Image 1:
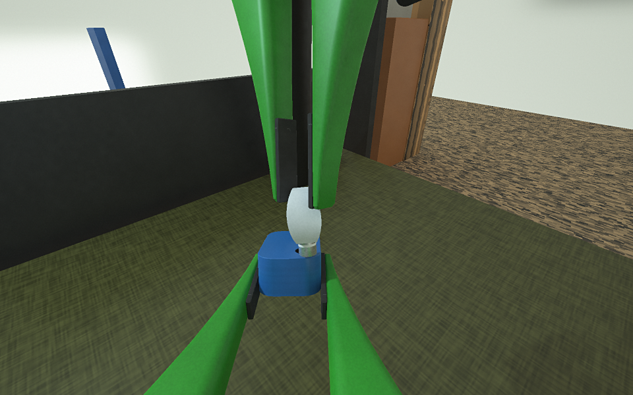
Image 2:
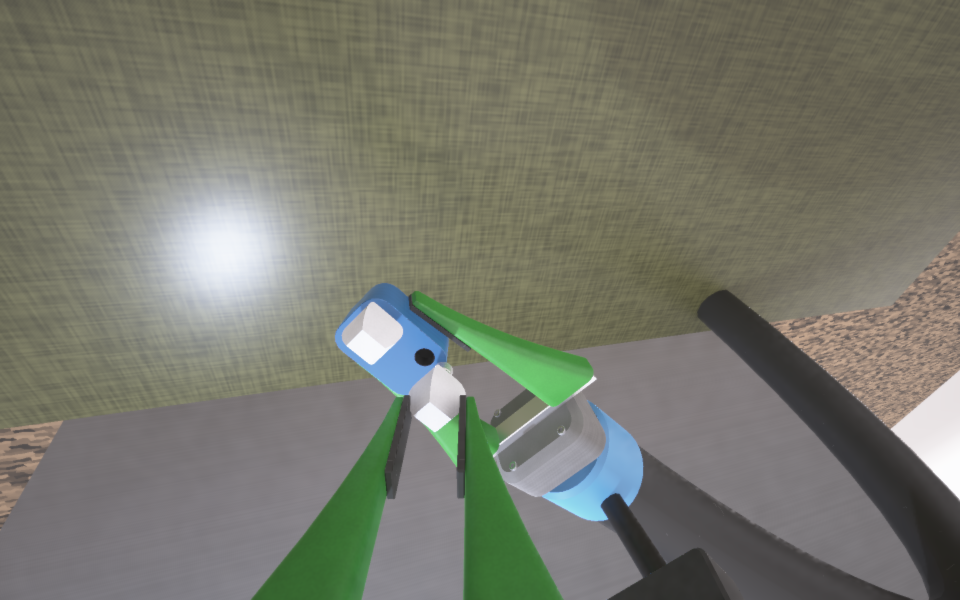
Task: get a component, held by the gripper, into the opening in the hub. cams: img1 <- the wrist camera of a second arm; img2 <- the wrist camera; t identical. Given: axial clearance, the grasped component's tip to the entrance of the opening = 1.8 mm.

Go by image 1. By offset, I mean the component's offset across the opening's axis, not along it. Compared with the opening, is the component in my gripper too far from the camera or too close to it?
It's too close to the camera.
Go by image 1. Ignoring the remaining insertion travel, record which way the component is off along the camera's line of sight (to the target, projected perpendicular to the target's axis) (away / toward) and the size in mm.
Toward, 9.2 mm
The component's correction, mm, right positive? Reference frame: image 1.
-2.0 mm
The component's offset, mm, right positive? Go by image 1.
2.0 mm
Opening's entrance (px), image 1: [304, 250]
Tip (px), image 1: [308, 253]
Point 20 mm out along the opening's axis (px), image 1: [303, 211]
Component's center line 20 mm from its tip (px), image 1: [304, 211]
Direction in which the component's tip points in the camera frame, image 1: [0.09, 0.99, 0.14]
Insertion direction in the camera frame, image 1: [0.00, 0.99, 0.16]
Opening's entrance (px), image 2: [424, 357]
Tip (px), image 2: [443, 369]
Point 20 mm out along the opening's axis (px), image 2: [419, 383]
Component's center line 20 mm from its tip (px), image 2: [436, 399]
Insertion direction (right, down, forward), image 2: [-0.02, -0.37, 0.93]
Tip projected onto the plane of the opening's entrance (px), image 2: [443, 367]
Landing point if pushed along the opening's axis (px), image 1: [308, 257]
